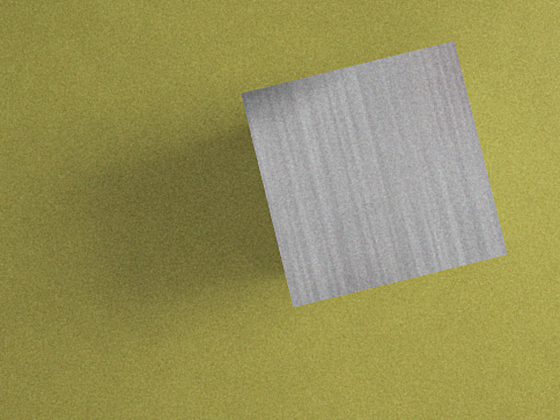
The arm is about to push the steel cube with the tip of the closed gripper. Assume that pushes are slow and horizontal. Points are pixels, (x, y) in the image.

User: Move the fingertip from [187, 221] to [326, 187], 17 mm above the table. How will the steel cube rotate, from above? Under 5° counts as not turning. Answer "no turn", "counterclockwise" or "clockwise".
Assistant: no turn
